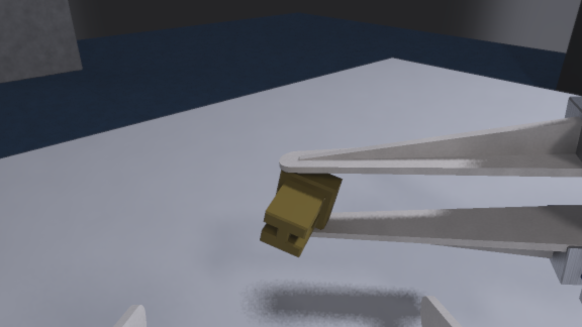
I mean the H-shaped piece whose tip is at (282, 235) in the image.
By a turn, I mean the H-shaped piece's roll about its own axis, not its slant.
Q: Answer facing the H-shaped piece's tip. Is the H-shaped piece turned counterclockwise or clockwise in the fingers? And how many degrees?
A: clockwise, 20.1 deg
